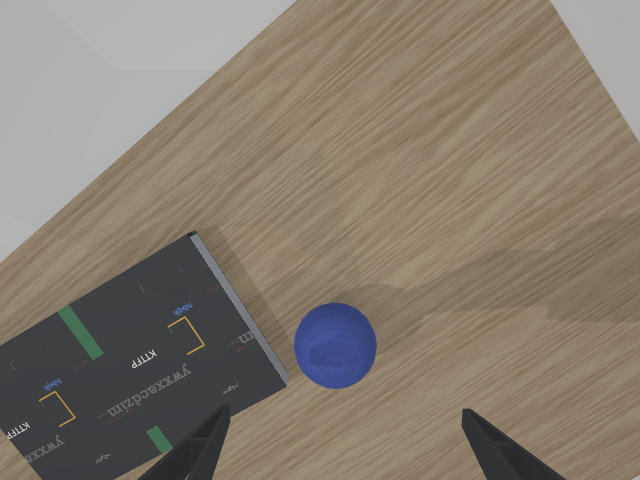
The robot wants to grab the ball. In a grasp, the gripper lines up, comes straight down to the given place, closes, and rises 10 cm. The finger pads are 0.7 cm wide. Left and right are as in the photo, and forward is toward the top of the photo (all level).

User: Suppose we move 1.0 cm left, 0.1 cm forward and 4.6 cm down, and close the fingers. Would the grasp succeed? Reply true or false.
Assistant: true

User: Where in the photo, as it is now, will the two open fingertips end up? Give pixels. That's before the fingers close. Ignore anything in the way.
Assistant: (233, 351) and (406, 354)

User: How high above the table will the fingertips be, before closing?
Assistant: 2.4 cm

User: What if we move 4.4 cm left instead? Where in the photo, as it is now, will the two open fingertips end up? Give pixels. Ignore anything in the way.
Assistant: (112, 412) and (343, 416)

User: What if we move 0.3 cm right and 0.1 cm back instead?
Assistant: (236, 415) and (468, 418)

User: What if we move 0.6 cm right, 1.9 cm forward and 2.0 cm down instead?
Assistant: (254, 342) and (461, 345)
